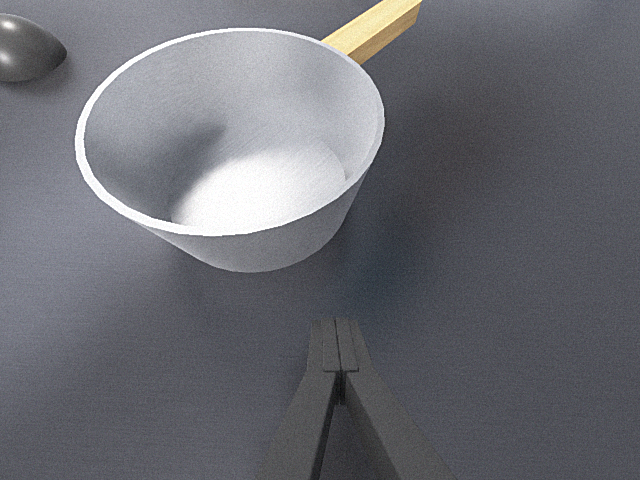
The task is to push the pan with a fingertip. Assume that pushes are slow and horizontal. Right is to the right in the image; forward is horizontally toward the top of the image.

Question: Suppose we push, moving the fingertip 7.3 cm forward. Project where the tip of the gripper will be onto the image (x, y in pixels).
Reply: (330, 201)

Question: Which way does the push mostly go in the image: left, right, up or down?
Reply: up

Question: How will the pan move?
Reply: It slides, and turns counterclockwise by about 10° (seen from above).

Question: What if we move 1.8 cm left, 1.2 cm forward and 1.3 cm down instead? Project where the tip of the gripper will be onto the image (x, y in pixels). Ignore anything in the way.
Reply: (297, 312)

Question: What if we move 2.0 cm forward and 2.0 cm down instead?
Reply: (330, 300)

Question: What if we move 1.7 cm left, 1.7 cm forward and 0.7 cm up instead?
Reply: (298, 291)

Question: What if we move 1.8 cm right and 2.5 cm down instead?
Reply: (363, 339)
